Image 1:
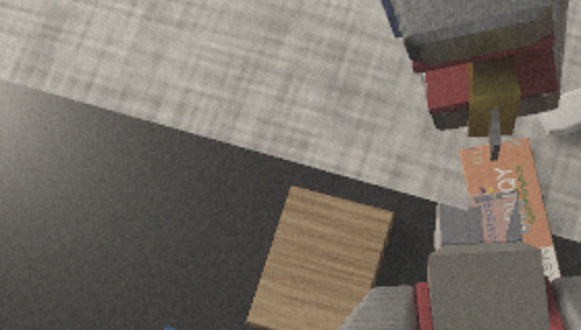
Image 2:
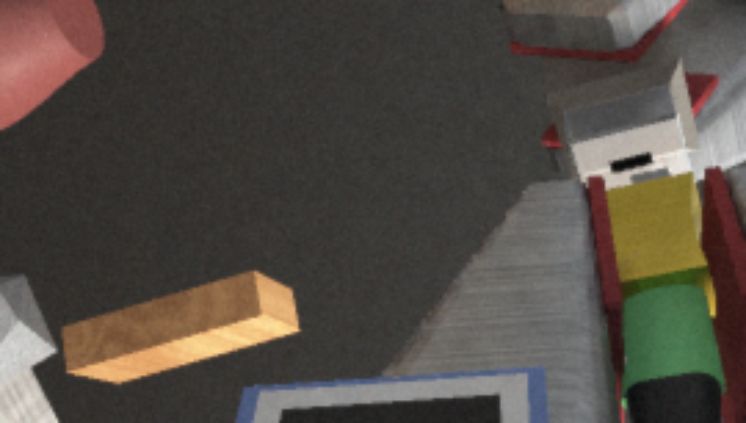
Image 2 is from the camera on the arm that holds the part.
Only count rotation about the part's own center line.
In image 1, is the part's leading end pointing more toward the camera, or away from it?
toward
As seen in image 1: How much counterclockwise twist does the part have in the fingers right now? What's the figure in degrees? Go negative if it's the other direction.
-12
